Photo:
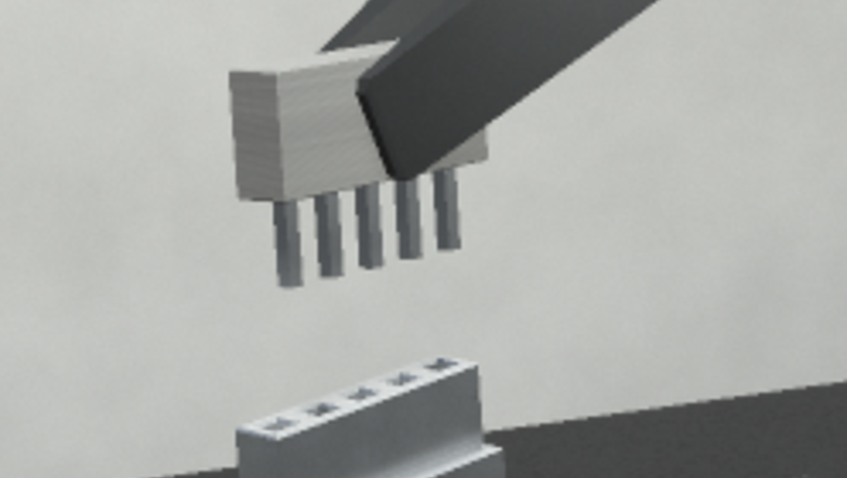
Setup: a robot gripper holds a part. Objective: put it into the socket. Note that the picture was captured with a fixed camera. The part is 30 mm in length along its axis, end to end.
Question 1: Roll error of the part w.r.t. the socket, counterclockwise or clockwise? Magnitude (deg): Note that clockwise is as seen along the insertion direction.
1.8 deg counterclockwise

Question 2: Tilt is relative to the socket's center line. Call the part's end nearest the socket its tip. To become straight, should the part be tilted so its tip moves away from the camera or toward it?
It should be tilted so its tip moves away from the camera.

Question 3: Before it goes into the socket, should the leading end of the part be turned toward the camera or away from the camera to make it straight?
away
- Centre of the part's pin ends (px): (371, 267)
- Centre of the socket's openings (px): (359, 394)
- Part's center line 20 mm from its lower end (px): (362, 125)
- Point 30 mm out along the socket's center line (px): (342, 186)
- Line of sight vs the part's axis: 80.6 deg
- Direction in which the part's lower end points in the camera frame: [0.05, 0.98, 0.18]
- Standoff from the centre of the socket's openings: 18 mm
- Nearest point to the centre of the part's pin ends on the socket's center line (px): (349, 272)
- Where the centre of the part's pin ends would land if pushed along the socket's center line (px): (380, 388)
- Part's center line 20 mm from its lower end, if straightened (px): (361, 127)
